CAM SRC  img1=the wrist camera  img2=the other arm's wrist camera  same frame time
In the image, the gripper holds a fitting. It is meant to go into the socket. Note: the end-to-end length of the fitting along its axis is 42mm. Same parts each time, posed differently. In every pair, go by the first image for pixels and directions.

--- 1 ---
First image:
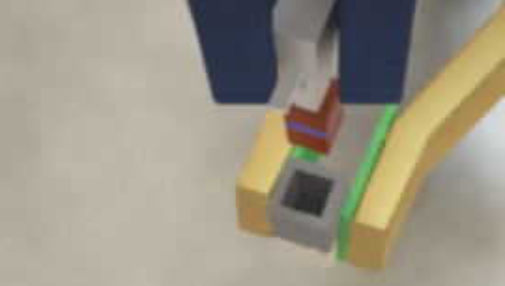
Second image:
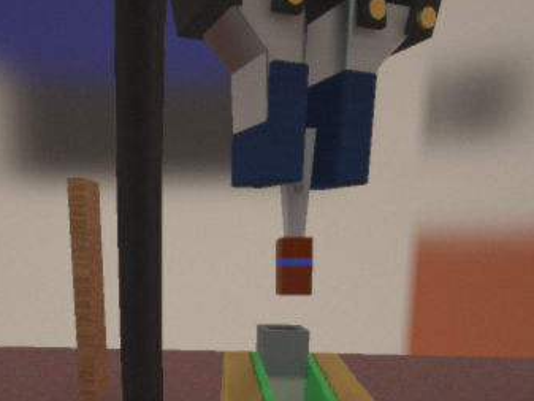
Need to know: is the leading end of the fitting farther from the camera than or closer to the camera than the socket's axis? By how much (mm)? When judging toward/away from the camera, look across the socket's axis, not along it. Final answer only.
farther, 7.8 mm
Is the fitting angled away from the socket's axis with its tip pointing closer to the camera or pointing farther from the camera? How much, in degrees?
farther, 3°
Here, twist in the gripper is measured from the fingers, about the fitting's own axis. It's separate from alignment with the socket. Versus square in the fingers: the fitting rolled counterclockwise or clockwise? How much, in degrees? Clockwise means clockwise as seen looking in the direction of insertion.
clockwise, 20°
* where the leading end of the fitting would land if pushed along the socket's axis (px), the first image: [318, 156]

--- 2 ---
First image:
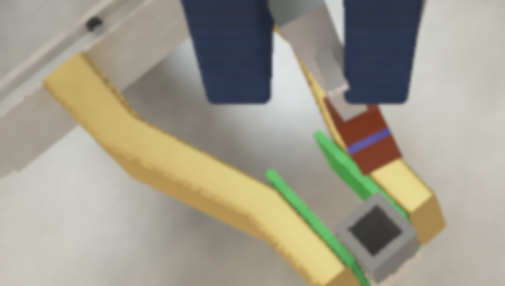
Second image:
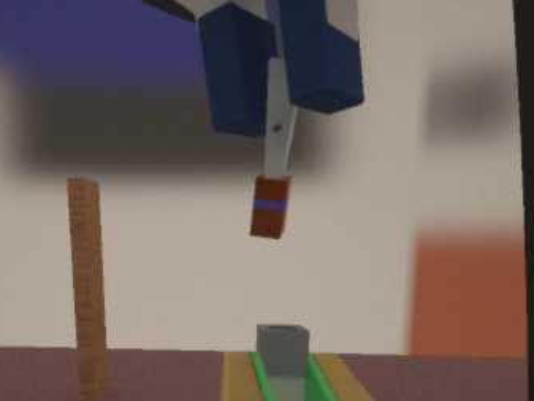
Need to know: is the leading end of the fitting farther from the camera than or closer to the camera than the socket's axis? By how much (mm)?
farther, 6.1 mm
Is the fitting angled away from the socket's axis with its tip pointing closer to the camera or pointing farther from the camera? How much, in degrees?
closer, 15°
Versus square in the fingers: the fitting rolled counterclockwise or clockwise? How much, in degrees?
counterclockwise, 19°
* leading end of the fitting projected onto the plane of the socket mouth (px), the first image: [387, 200]
